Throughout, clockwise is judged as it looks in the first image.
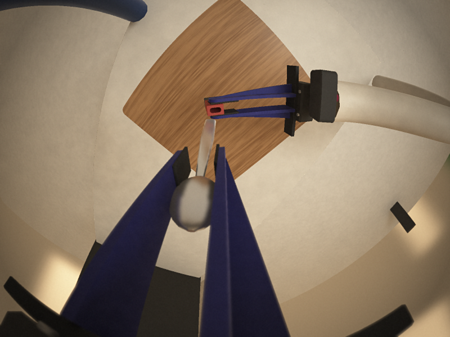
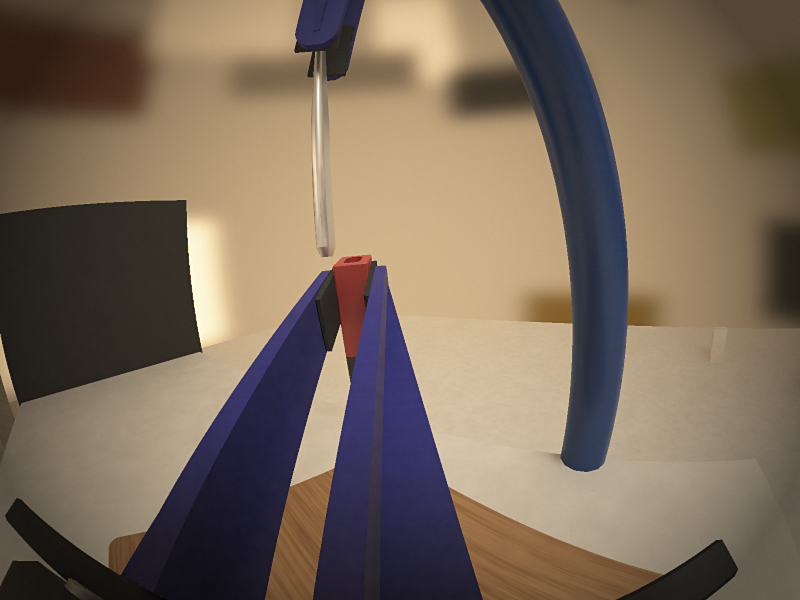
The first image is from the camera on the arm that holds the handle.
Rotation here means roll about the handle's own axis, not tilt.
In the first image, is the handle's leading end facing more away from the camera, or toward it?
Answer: away

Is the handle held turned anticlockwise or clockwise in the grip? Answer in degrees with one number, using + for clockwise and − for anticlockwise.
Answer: +8
